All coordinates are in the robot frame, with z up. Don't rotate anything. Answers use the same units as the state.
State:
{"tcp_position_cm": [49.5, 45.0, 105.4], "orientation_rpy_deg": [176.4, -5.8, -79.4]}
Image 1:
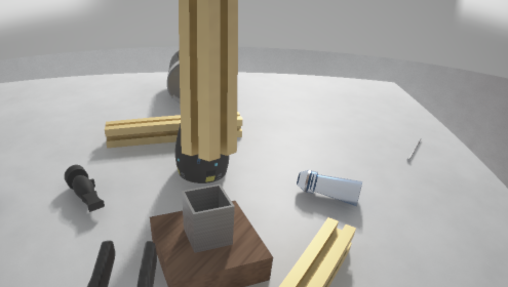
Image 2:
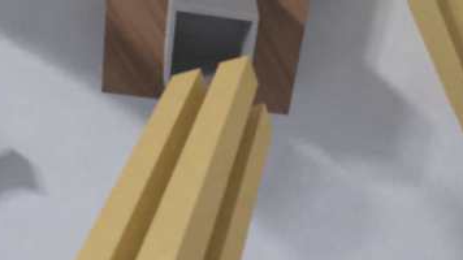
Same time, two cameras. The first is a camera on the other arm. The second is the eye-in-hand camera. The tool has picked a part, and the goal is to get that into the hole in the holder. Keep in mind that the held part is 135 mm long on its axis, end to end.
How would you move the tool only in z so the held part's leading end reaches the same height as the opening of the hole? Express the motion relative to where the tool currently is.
[0.0, 0.0, -3.0]
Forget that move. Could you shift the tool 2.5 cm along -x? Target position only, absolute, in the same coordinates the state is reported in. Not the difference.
[47.0, 45.0, 105.4]
